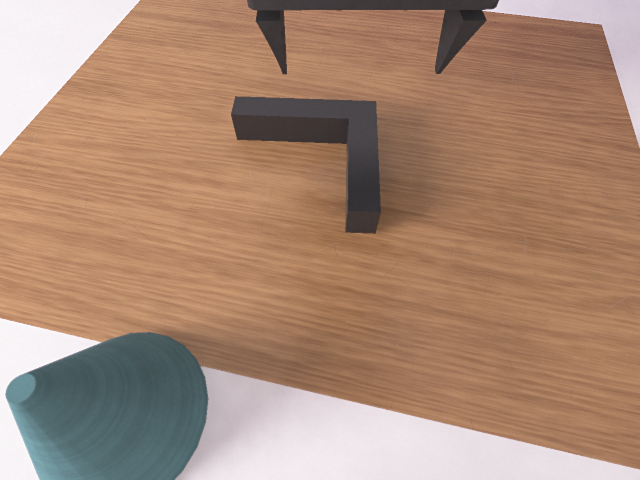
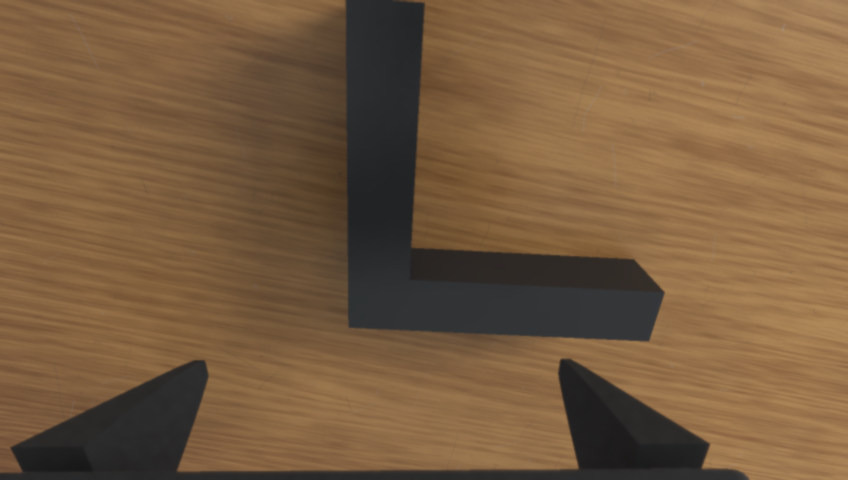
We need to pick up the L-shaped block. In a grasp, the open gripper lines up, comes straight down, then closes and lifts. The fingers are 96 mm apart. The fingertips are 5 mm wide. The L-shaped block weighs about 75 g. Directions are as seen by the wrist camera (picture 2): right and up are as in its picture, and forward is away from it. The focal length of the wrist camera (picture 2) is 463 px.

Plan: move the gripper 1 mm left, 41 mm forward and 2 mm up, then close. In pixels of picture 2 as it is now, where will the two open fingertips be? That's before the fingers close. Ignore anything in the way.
(256, 330) and (522, 329)

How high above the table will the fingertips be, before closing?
13 mm

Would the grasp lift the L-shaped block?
No

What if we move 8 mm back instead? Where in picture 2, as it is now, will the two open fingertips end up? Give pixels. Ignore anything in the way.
(193, 375) and (567, 374)

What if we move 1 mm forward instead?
(208, 366) and (558, 365)

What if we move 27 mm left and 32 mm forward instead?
(173, 341) and (453, 340)
